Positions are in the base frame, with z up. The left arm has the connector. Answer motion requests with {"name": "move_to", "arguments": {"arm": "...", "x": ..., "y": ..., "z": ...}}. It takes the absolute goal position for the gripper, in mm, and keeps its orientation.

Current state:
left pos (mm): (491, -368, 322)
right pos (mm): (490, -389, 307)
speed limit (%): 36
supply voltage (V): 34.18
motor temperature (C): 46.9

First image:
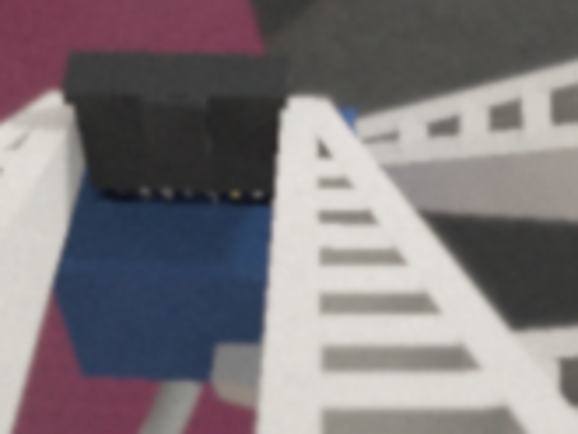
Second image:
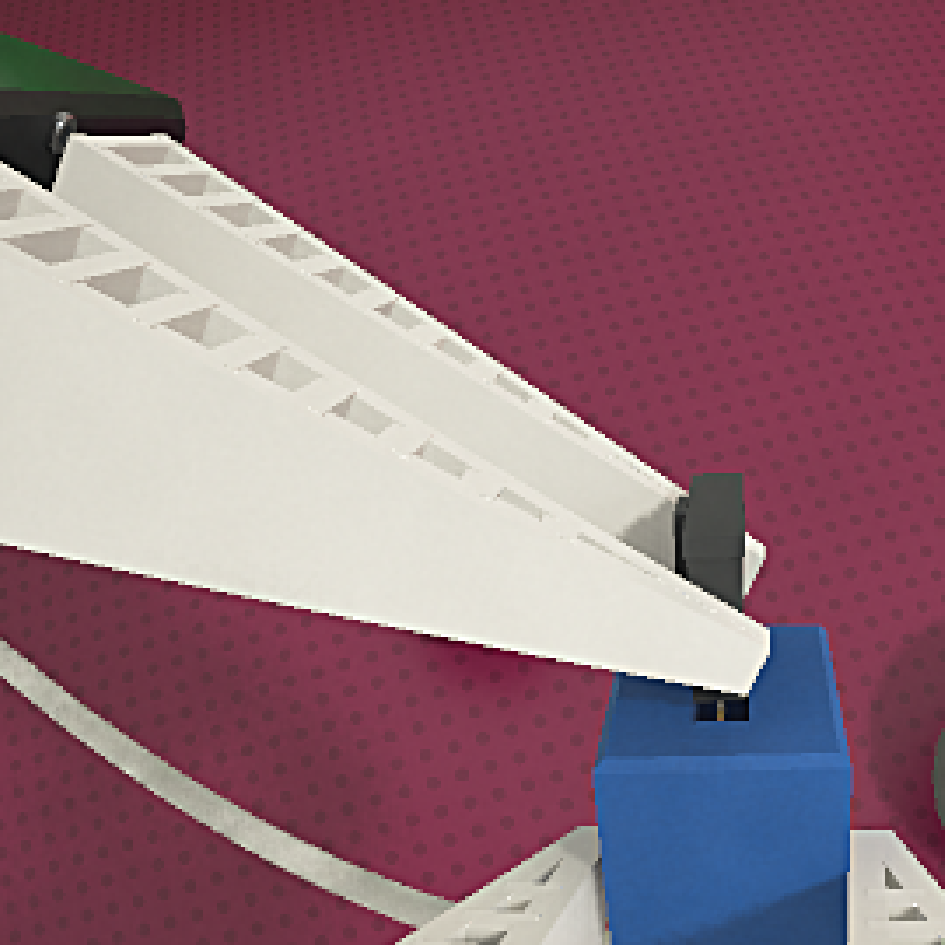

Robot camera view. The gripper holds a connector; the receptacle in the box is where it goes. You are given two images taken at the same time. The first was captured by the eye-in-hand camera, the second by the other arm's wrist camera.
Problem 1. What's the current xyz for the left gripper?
(491, -368, 322)
